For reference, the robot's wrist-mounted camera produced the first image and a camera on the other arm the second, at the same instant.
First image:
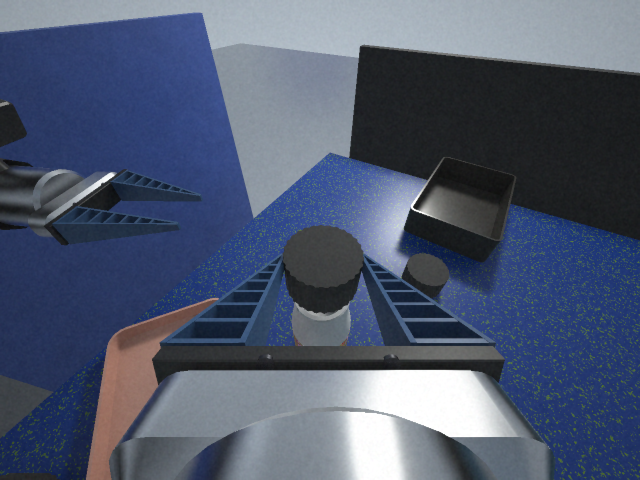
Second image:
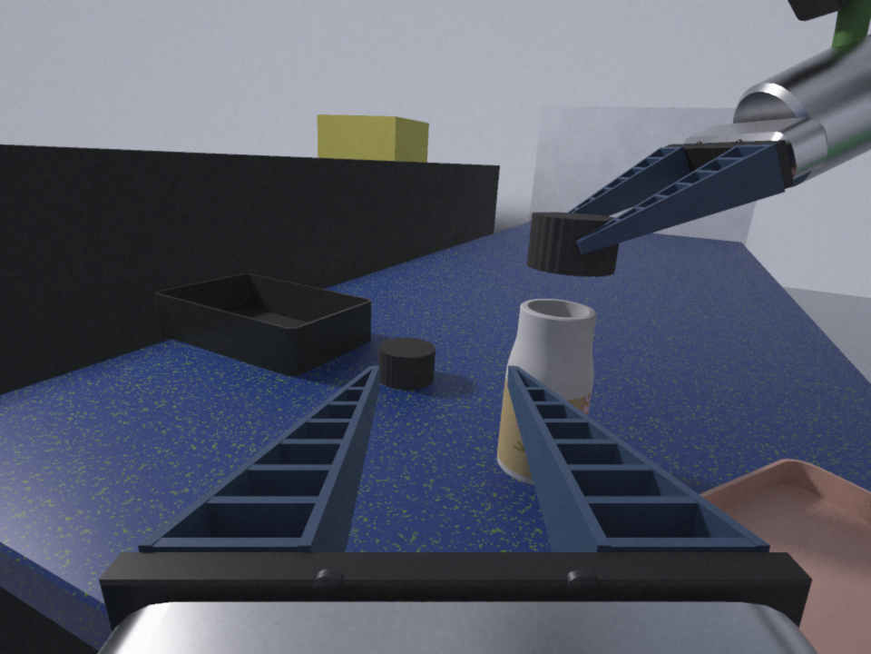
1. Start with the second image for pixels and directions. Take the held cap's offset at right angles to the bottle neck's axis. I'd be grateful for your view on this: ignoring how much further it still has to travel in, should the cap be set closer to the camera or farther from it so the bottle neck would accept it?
closer
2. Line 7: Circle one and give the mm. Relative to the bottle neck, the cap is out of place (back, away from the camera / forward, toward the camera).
Back, away from the camera, 1.2 mm
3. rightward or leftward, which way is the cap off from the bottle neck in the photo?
rightward
